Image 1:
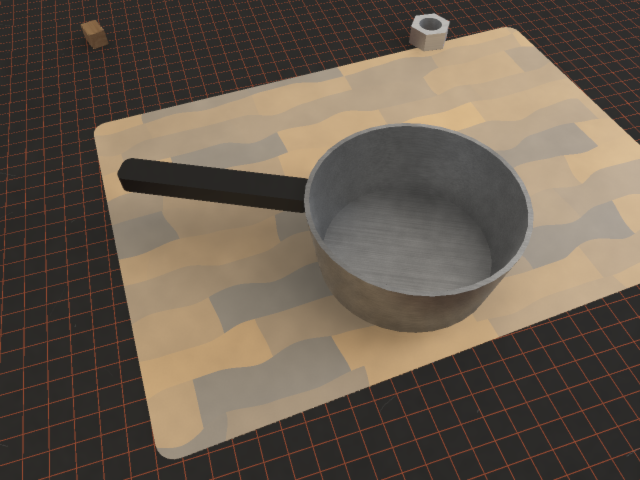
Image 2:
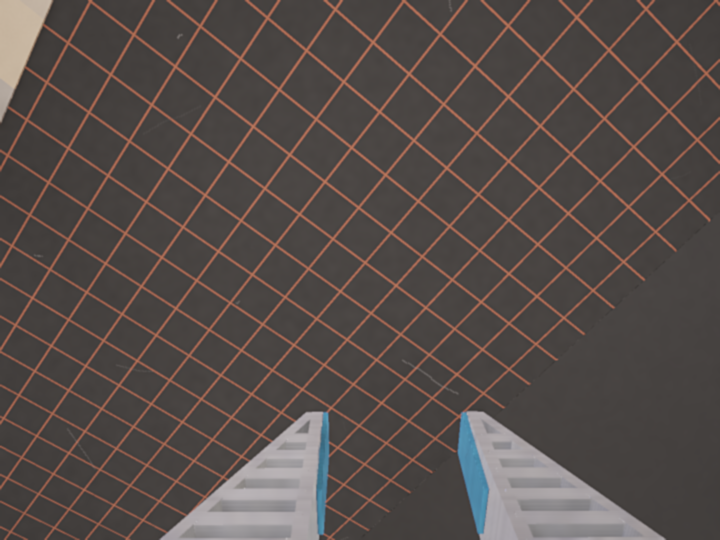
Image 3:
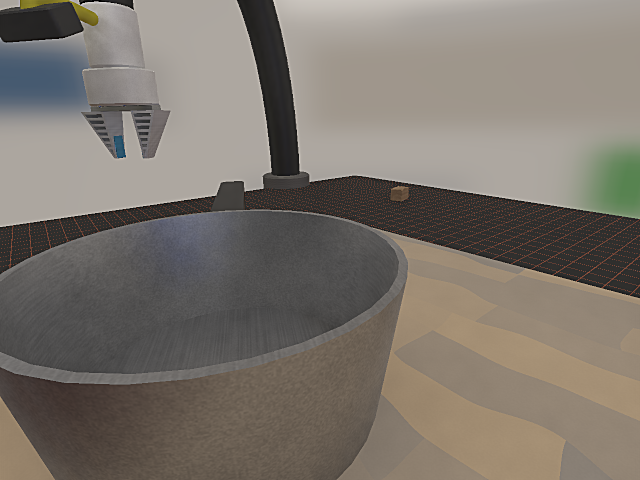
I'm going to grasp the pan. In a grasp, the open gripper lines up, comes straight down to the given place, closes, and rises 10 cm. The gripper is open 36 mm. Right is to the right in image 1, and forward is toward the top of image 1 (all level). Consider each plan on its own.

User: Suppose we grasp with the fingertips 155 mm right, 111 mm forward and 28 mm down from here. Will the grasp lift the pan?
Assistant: No.

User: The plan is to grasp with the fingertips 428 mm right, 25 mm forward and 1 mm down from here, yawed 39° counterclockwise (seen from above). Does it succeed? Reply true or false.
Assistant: false
